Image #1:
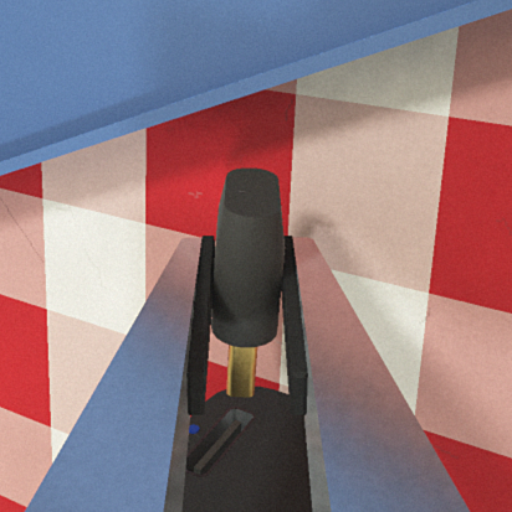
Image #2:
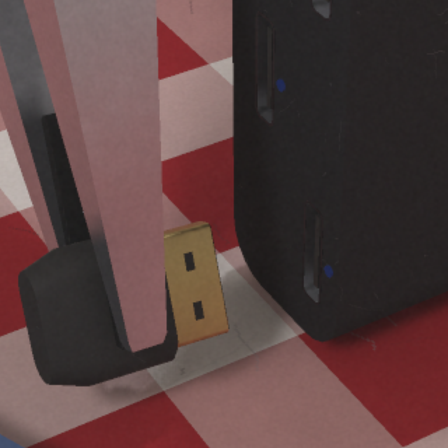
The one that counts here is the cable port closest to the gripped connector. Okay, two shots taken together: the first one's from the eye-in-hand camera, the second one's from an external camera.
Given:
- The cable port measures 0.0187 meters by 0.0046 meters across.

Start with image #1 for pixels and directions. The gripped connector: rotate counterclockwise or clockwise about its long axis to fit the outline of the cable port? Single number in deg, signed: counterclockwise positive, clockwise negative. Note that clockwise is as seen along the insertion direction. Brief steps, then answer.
Across its tip, its midline runs from (227, 360) to (253, 362)
Matched to the cable port, that would run from (229, 357) to (252, 365)
So it's rolled about 27° counterclockwise
Answer: -27

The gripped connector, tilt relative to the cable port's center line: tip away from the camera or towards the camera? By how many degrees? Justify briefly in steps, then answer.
Tip at (240, 361)
30 mm back along its center line: (252, 197)
If it were straight, that would be at (248, 191)
The difference has a component of 5.2 px towards the camera
At about 2.26 px/mm, that's 5.2 / 2.26 = 2.3 mm
Its rear end leans asin(2.3 / 30) = 4° that way, so its tip points away from the camera
Answer: 4 degrees away

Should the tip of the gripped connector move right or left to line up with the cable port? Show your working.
Tip at (240, 361), cable port at (218, 439)
Gap along the axis ≈ 16.4 mm
Pushed straight in, it lands at (236, 445)
Its miss has a component of 18.2 px right
Scale that way ≈ 5.82 px/mm
Offset = 18.2 / 5.82 = 3.1 mm
Answer: Left

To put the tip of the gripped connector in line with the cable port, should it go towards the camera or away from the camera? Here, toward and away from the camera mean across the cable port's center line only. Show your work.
Image #1: tip at (240, 361), cable port at (218, 439)
Image #2: tip at (215, 276), cable port at (312, 253)
Let g be the gap along the axis, d the offset away from image #1's camera, and s the offset to the right in image #1
s ≈ 3.1 mm
In image #1 it looks 12.2 mm out along the axis: 0.8 g + 0.6 d - 0.01 s = 12.2
In image #2 it looks -2.2 mm across the axis (down is positive): 0.95 d - 0.3 s = -2.2
Solving: g = 16.3 mm, d = -1.3 mm
Answer: Away

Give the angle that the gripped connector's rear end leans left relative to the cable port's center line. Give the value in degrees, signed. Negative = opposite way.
-1
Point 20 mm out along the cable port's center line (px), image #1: (222, 337)
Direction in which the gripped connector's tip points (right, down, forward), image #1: [-0.06, 0.93, 0.35]
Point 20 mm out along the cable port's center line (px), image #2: (206, 294)
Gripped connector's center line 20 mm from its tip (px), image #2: (101, 309)
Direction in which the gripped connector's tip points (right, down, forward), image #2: [0.89, -0.25, 0.39]
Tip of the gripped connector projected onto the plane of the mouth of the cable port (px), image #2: (301, 243)
